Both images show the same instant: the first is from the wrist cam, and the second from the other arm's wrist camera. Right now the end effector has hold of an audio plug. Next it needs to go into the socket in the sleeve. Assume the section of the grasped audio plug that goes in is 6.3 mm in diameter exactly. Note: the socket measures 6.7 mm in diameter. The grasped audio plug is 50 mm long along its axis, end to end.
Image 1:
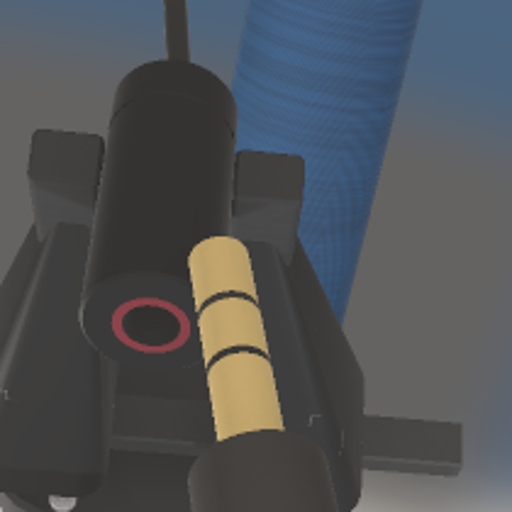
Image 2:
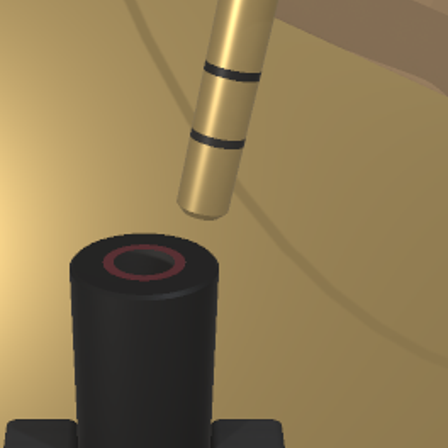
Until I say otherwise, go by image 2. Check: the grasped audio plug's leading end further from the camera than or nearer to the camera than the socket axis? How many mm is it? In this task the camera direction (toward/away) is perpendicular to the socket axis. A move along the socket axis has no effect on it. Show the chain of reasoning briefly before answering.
Image 2: tip at (200, 213), socket at (144, 262)
Image 1: tip at (217, 253), socket at (151, 325)
Let g be the gap along the axis, d the offset away from image 2's camera, and s the offset to the right in image 2
s ≈ 6.4 mm
In image 2 it looks 5.8 mm out along the axis: 0.9 g + 0.43 d - 0.02 s = 5.8
In image 1 it looks -8.5 mm out along the axis: 0.73 g - 0.68 d - 0.02 s = -8.5
Solving: g = 0.5 mm, d = 12.8 mm
=> further, 12.8 mm
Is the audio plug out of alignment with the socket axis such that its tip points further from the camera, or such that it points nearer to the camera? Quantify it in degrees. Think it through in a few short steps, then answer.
If it were straight, the audio plug would be seen about 68° from end-on
It's seen about 71° from end-on
Its back end leans 71 - 68 = 3° further from the camera, so its tip points nearer to the camera
=> nearer, 3 degrees
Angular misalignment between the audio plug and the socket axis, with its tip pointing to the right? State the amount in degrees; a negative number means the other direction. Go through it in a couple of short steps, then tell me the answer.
Tip at (200, 213)
20 mm back along its center line: (238, 41)
If it were straight, that would be at (207, 39)
The difference has a component of 32.1 px to the right
At about 9.21 px/mm, that's 32.1 / 9.21 = 3.5 mm
Its back end leans asin(3.5 / 20) = 10° that way, so its tip points to the left
=> -10
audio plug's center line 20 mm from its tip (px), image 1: (243, 394)
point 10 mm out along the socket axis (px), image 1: (143, 393)
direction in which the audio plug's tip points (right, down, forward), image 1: [-0.17, -0.79, 0.58]
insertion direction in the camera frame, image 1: [0.01, -0.81, 0.58]
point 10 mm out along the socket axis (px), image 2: (144, 173)
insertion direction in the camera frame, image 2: [0.00, 0.84, 0.54]
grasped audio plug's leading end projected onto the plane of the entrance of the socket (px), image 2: (200, 217)
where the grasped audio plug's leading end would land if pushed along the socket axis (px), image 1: (217, 250)
